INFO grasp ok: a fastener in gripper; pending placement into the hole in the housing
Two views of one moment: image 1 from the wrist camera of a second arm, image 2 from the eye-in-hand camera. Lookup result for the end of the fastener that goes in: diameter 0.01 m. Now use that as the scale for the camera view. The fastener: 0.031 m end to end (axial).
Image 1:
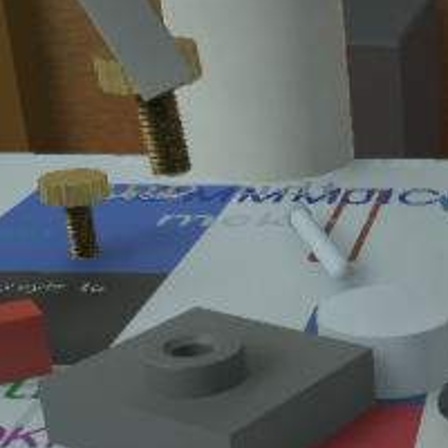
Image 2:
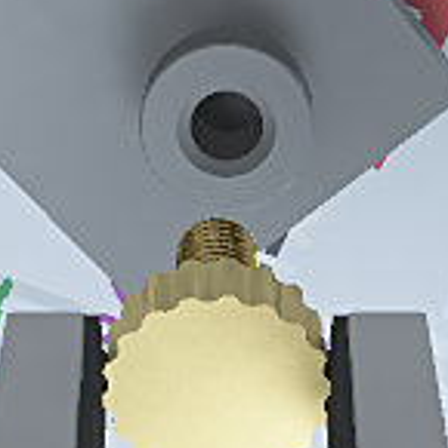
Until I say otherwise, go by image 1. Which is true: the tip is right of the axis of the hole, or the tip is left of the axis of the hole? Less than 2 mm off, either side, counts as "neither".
neither

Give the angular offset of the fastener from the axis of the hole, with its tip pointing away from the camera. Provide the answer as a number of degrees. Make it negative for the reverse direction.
2

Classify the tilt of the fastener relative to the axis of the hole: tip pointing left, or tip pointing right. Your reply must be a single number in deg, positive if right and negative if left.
5
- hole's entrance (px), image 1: (192, 345)
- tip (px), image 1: (172, 171)
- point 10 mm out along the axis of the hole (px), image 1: (187, 310)
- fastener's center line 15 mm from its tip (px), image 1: (159, 112)
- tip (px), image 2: (216, 251)
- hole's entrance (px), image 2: (226, 130)
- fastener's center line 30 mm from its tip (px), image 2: (217, 390)
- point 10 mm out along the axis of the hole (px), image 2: (224, 152)
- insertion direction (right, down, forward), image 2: [0.03, -0.52, 0.86]
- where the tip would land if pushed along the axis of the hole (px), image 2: (226, 125)
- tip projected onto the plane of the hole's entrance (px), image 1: (195, 345)

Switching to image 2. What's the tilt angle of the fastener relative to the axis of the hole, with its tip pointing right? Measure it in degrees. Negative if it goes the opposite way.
-2
